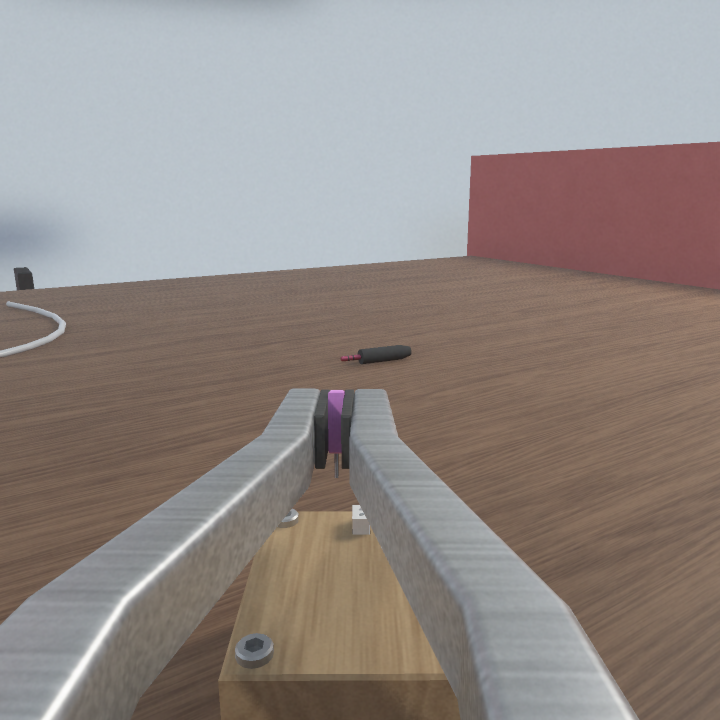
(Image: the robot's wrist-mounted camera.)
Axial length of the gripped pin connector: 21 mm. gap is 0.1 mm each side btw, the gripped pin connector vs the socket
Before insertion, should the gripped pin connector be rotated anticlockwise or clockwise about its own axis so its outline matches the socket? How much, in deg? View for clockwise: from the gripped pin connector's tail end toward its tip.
Can't tell exactly from this view: somewhere between 23° clockwise and 9° anticlockwise. A closer look or another angle would help.
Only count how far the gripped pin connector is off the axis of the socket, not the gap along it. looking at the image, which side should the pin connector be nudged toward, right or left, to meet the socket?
right
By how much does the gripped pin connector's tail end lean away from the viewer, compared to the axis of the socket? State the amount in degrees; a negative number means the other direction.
+15
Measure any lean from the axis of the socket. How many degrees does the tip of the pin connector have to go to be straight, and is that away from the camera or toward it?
15°, away from the camera
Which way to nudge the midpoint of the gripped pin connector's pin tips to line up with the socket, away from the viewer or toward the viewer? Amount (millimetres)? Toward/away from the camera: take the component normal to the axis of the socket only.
away, 2 mm
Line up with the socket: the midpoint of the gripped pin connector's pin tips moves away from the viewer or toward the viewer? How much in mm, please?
away, 2 mm
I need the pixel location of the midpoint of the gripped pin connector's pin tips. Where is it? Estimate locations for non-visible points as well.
[336, 476]
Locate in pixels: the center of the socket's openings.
[361, 511]
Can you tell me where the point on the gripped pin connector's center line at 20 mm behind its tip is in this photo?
[336, 393]
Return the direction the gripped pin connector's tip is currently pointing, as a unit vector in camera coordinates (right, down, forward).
[0.00, 1.00, 0.01]
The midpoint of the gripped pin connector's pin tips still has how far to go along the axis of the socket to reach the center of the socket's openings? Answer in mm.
11 mm
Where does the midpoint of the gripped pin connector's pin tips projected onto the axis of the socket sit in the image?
[361, 472]
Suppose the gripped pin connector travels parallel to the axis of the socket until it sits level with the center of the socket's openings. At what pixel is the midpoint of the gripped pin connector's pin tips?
[337, 516]
